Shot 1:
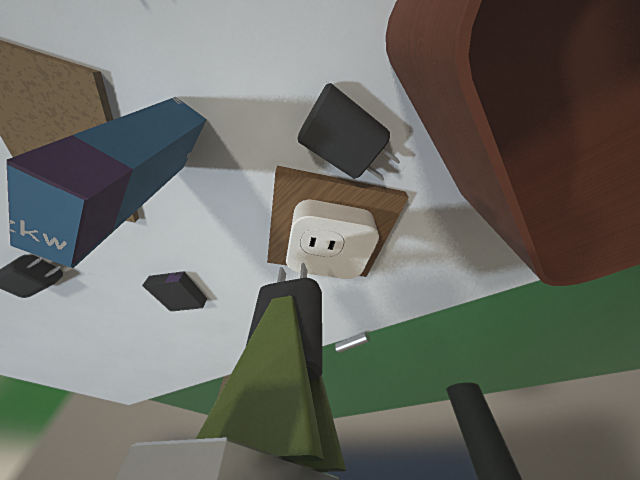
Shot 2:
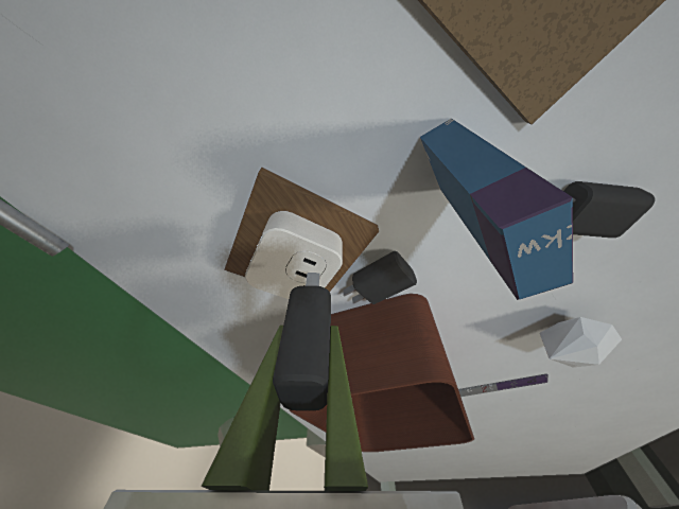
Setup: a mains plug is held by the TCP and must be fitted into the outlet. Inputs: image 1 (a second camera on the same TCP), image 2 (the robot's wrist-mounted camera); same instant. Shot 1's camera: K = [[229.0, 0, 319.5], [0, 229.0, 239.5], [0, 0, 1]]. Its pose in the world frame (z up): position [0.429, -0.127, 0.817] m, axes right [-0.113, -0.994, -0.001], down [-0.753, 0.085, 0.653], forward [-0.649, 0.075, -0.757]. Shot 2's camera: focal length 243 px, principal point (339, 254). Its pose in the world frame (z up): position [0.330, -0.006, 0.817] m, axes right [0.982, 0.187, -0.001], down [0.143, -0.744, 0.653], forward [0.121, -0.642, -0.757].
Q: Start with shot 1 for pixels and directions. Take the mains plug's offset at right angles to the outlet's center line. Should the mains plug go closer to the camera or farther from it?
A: Farther
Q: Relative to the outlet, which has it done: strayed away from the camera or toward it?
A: toward
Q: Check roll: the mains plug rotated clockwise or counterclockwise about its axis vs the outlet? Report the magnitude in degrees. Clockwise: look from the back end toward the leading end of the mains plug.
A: Counterclockwise, 28°
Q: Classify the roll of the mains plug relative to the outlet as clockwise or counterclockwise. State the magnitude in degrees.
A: Counterclockwise, 28°
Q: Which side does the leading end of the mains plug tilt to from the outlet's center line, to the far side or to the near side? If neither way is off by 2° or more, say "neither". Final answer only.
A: neither
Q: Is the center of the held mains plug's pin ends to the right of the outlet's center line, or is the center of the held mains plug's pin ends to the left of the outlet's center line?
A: Left
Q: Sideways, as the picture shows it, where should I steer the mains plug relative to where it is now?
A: Further right
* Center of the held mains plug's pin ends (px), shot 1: (293, 268)
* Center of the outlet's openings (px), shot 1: (322, 243)
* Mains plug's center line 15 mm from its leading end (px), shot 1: (291, 289)
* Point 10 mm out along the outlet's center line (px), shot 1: (322, 254)
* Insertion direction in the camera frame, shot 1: [0.00, -0.65, 0.76]
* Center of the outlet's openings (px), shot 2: (305, 268)
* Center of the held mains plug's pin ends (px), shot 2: (314, 281)
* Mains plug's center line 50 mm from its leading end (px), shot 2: (303, 381)
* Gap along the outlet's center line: 25.1 mm
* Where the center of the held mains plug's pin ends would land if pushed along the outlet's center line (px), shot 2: (317, 251)
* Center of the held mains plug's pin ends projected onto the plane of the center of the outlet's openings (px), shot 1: (297, 239)
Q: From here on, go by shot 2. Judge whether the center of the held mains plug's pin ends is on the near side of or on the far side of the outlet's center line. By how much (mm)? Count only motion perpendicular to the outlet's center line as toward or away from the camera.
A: Near side, 15.6 mm
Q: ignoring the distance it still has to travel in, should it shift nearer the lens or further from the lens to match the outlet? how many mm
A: further from the lens, 15.6 mm
